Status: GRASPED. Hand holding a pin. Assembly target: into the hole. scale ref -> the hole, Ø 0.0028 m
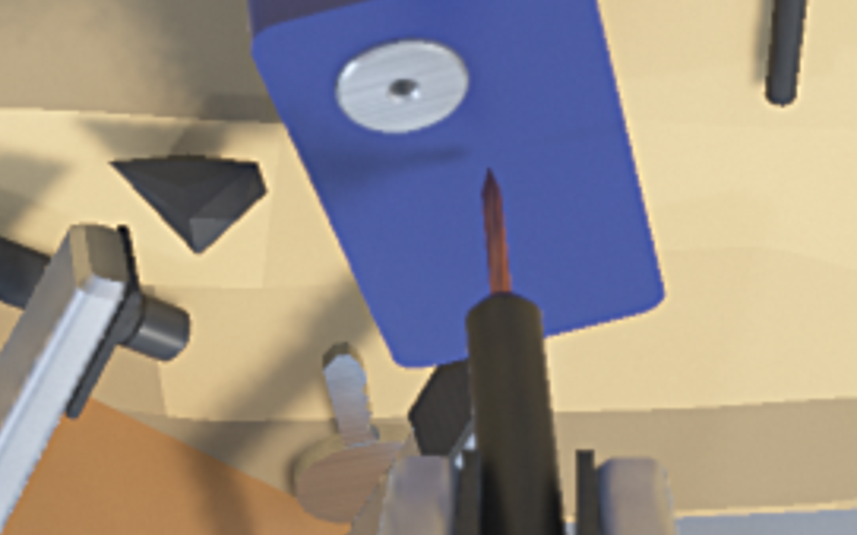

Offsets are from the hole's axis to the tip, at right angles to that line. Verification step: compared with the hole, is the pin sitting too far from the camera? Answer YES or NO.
YES

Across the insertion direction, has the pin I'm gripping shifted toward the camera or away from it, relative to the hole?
It has shifted away from the camera.

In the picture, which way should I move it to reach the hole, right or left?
left

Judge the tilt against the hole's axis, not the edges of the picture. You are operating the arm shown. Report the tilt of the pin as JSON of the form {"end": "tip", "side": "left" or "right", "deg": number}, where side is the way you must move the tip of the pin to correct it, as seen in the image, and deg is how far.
{"end": "tip", "side": "left", "deg": 5}
